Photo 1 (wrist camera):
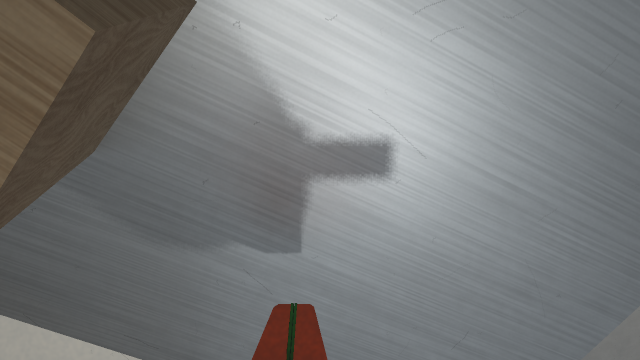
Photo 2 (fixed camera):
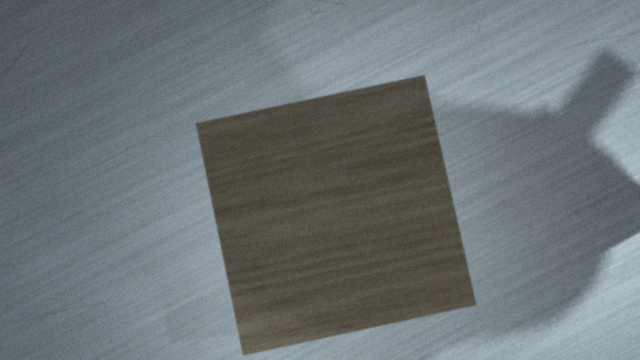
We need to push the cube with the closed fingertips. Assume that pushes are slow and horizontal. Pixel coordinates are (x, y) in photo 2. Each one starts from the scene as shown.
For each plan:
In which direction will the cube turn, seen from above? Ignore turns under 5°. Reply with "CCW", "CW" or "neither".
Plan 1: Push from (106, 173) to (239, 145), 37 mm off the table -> CW
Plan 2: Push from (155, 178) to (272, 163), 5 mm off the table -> CW
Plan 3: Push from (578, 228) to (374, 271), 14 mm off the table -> CW
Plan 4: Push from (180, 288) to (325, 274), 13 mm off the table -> CCW
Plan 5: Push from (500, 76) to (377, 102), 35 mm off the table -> CCW
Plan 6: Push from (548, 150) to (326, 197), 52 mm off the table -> CCW
